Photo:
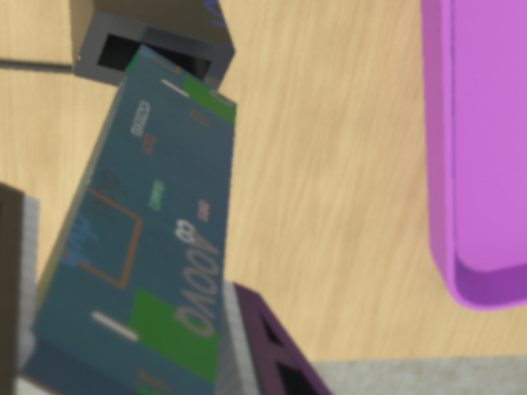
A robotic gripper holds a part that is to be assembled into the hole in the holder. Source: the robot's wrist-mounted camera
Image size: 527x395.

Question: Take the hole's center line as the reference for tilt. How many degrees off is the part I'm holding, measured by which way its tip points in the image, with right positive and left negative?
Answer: 10°

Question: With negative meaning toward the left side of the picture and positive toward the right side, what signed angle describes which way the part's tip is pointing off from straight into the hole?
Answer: +10°

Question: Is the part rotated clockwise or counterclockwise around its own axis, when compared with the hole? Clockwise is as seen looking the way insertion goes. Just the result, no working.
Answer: clockwise

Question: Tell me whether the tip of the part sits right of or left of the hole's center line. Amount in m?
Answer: right, 0.0040 m

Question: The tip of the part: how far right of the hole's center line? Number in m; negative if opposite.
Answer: 0.0040

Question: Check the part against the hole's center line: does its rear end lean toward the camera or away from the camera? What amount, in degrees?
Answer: toward, 13°

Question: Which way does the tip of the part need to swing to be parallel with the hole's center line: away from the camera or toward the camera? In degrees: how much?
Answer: toward, 13°

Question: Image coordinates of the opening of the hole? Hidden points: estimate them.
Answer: (154, 63)

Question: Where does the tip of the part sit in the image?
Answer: (180, 87)

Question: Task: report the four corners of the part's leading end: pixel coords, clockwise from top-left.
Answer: (143, 47), (233, 103), (217, 126), (127, 71)

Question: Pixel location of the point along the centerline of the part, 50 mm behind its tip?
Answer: (151, 213)

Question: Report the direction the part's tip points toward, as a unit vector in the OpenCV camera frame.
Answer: [0.12, -0.43, 0.90]

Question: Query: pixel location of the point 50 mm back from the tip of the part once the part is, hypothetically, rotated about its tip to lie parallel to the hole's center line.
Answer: (221, 268)

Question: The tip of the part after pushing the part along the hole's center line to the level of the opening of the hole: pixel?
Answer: (174, 59)
